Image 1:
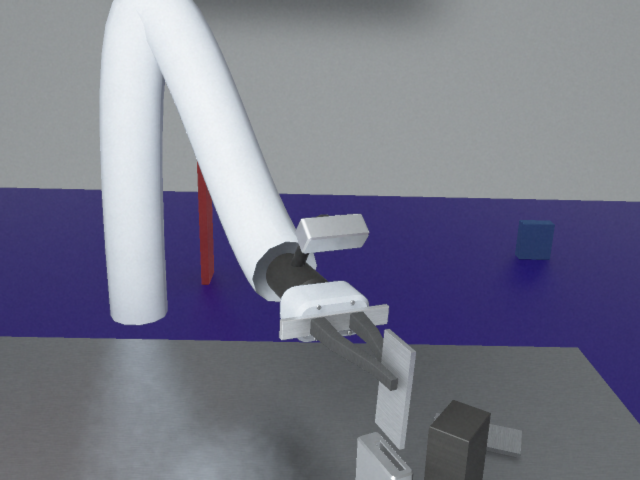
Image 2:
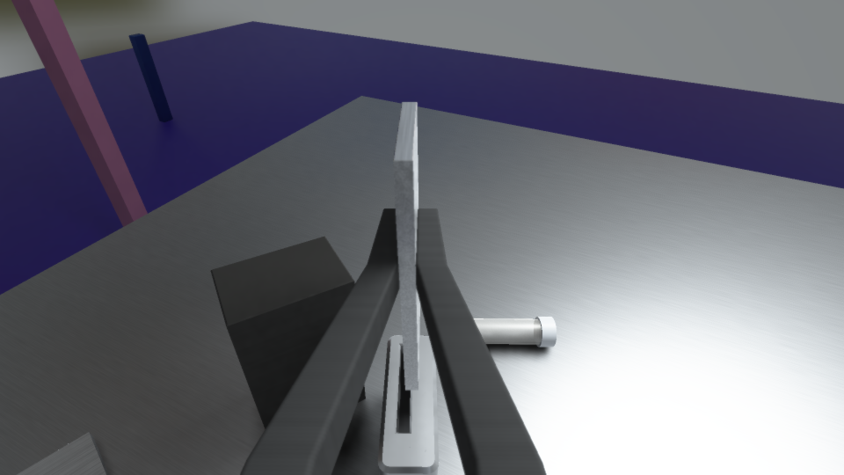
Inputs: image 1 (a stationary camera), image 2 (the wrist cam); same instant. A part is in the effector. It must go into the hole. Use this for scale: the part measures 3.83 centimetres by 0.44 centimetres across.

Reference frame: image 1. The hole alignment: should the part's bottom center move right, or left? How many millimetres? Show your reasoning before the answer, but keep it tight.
Bottom at (389, 435), hole at (389, 455)
Gap along the axis ≈ 21.6 mm
Pushed straight in, it lands at (387, 457)
Its miss has a component of 1.8 px left
Scale that way ≈ 1.25 px/mm
Offset = 1.8 / 1.25 = 1.4 mm
=> right, 1.4 mm
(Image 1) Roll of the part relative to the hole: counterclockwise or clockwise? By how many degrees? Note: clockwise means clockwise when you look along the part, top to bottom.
clockwise, 1°
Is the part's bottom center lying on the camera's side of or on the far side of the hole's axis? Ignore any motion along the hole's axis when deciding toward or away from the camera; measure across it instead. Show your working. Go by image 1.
Image 1: bottom at (389, 435), hole at (389, 455)
Image 2: bottom at (413, 344), hole at (404, 384)
Let g be the gap along the axis, d the offset away from image 1's camera, and s the offset to the right in image 1
s ≈ -1.4 mm
In image 1 it looks 15.1 mm out along the axis: 0.8 g + 0.6 d = 15.1
In image 2 it looks 13.8 mm out along the axis: 0.55 g - 0.68 d + 0.48 s = 13.8
Solving: g = 21.7 mm, d = -3.7 mm
=> camera's side
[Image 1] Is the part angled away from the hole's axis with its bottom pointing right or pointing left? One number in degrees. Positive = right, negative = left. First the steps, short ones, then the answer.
Bottom at (389, 435)
50 mm back along its center line: (395, 379)
If it were straight, that would be at (392, 379)
The difference has a component of 2.5 px right
At about 1.31 px/mm, that's 2.5 / 1.31 = 1.9 mm
Its top leans asin(1.9 / 50) = 2° that way, so its bottom points left
=> -2
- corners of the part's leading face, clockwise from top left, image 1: (374, 422), (379, 421), (404, 448), (399, 450)
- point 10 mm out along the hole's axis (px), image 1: (390, 444)
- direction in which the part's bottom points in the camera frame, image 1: [-0.06, 0.95, 0.32]
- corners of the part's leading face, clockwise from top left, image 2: (409, 307), (420, 307), (418, 390), (405, 390)
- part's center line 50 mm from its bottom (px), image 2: (410, 235)
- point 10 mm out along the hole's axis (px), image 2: (404, 368)
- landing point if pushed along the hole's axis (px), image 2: (412, 379)
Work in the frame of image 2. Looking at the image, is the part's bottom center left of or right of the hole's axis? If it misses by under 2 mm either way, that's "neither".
right
